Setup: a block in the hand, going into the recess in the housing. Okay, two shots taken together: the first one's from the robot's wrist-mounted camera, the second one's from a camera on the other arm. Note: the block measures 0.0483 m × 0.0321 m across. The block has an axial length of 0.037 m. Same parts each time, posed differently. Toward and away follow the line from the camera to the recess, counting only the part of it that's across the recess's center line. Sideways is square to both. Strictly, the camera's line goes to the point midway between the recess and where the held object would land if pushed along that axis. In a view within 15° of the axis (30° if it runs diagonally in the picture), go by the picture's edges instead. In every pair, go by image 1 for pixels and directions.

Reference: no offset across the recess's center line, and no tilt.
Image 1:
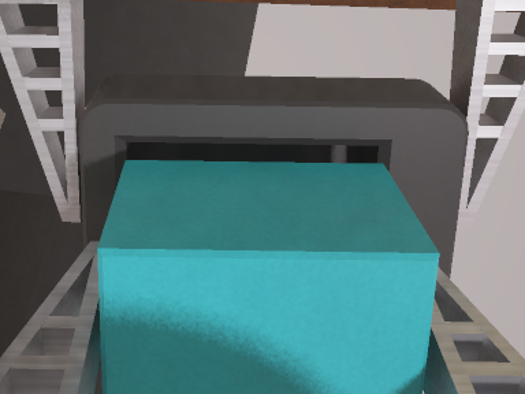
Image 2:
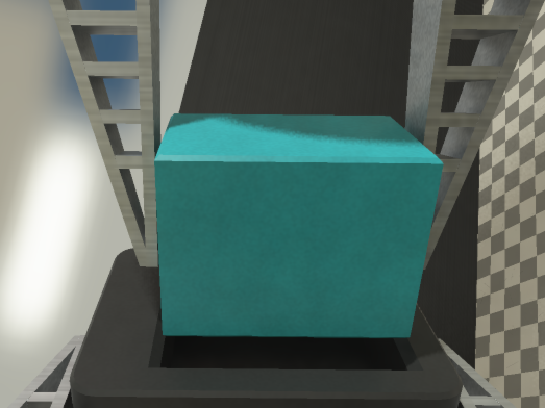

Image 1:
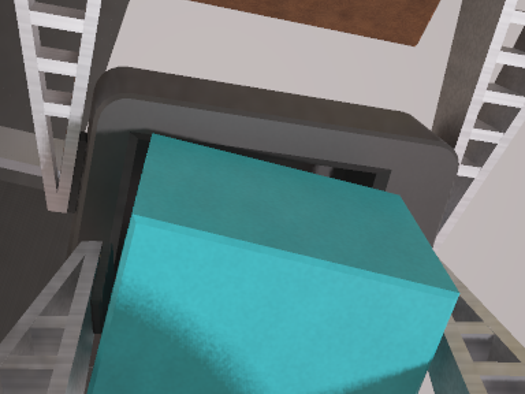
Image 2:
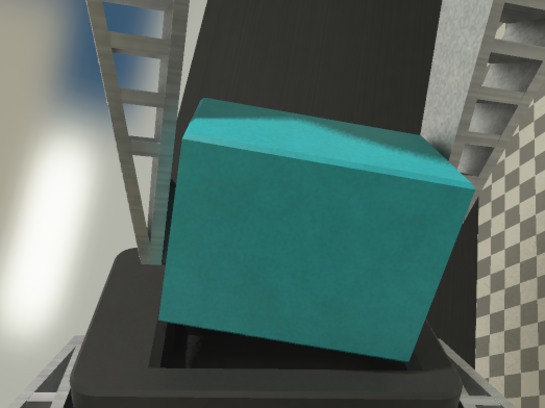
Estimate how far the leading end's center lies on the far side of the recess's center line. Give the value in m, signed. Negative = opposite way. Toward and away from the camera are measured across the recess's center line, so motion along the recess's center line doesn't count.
-0.002

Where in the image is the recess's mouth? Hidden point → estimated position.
[244, 236]

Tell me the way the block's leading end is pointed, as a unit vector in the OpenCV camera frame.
[0.00, -0.30, 0.95]

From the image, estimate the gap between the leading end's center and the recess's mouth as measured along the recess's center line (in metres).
0.006

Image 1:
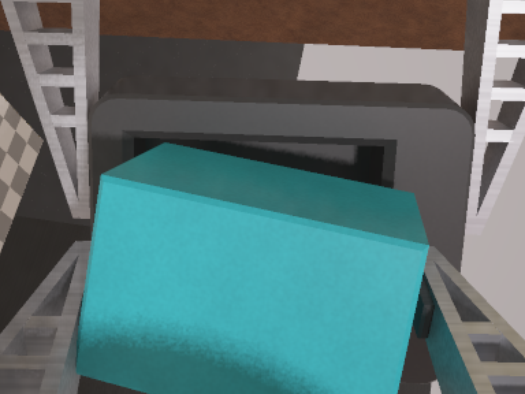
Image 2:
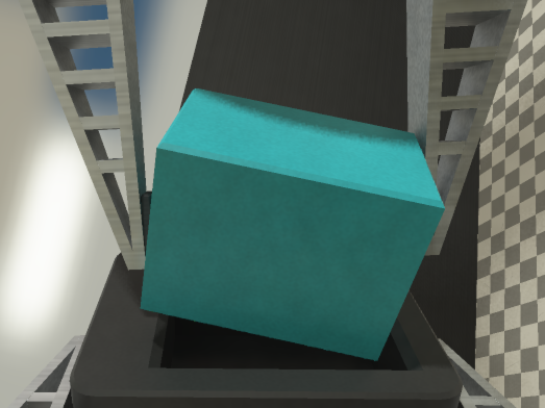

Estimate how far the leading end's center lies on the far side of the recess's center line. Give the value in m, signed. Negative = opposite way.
0.002

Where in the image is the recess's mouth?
[255, 224]

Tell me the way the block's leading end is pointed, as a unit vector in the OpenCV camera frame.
[0.21, -0.11, 0.97]

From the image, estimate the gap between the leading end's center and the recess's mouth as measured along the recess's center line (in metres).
0.006

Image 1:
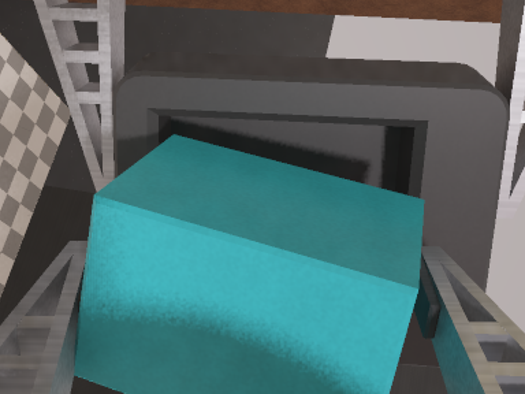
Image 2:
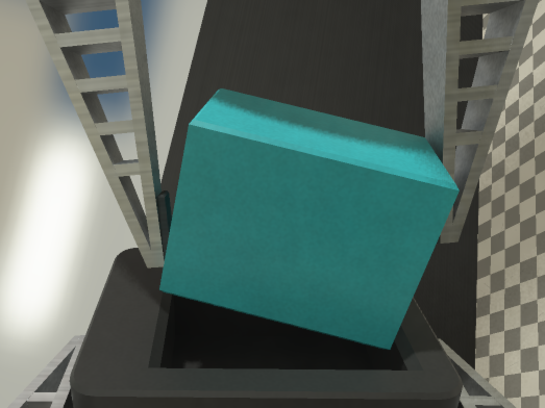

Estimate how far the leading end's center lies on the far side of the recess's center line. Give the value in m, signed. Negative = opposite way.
0.005

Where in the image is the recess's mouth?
[280, 204]

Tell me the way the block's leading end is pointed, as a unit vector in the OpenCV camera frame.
[0.29, -0.24, 0.93]

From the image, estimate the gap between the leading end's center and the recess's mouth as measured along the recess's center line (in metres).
0.005

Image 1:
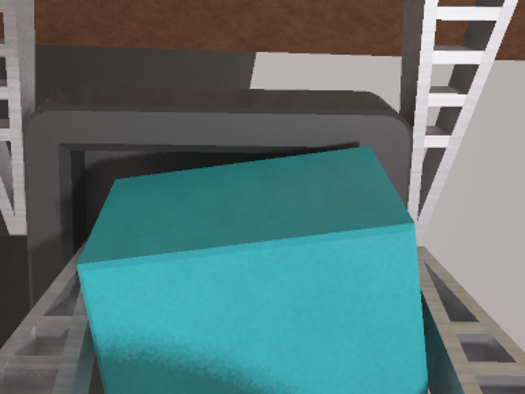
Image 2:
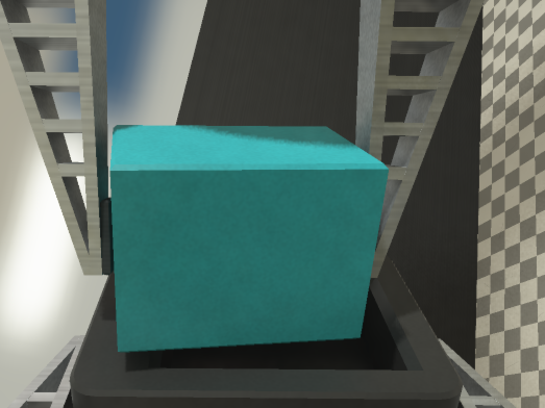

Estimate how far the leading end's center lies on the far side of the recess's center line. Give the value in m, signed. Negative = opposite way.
0.000

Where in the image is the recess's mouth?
[196, 236]

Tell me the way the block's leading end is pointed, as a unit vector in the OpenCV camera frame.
[0.03, -0.27, 0.96]

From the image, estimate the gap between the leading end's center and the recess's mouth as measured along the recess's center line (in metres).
0.003

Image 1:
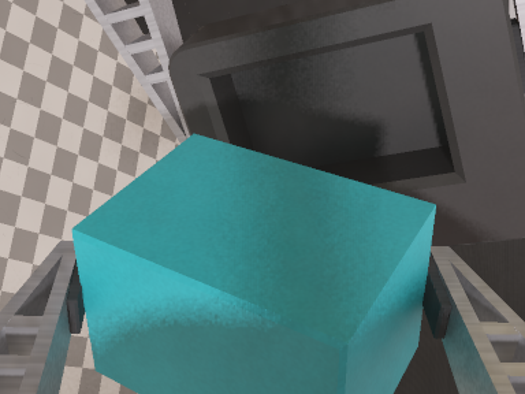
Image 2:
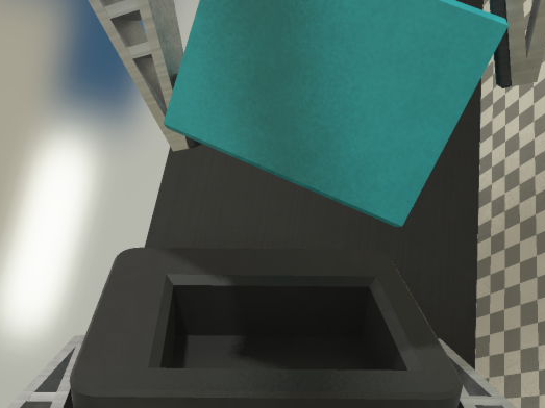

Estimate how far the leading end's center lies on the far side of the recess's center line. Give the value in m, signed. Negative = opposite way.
0.008

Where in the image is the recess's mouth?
[327, 127]

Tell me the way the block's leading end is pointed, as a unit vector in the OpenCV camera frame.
[0.55, -0.42, 0.72]

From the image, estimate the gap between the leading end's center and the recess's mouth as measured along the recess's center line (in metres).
0.034
